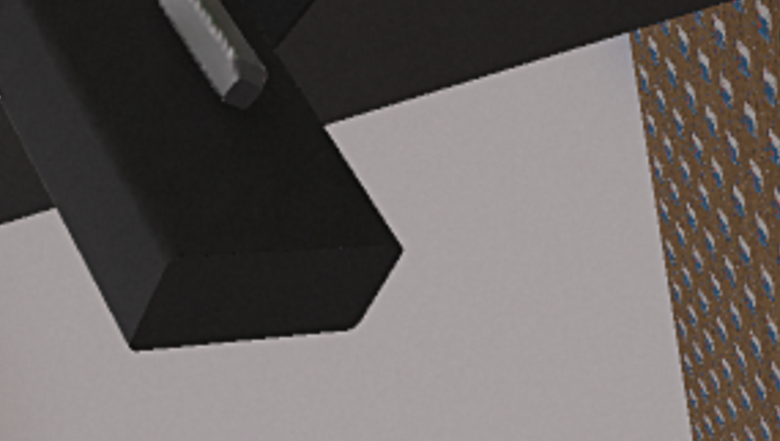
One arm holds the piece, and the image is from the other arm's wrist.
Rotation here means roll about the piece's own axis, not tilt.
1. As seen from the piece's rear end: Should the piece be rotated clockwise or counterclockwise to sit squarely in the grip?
Counterclockwise
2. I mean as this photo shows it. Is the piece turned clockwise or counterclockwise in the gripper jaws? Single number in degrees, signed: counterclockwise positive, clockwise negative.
+19
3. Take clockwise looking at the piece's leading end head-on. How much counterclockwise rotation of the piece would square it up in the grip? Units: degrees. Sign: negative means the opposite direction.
-19
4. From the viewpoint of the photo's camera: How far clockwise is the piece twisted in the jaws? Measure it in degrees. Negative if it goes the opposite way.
-19
